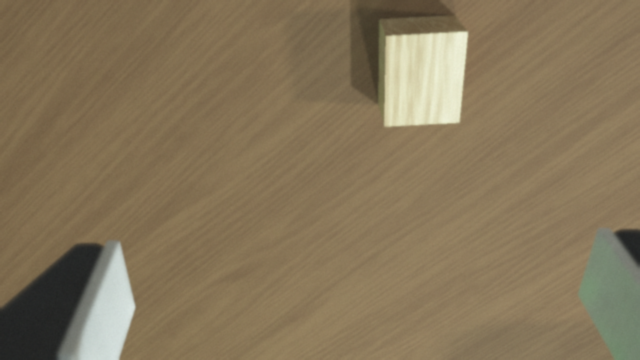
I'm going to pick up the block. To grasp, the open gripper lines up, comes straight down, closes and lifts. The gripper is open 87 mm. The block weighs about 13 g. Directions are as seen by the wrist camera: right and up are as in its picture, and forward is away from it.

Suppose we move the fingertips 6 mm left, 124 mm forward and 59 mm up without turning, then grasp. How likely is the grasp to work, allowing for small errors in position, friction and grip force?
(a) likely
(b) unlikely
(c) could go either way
b
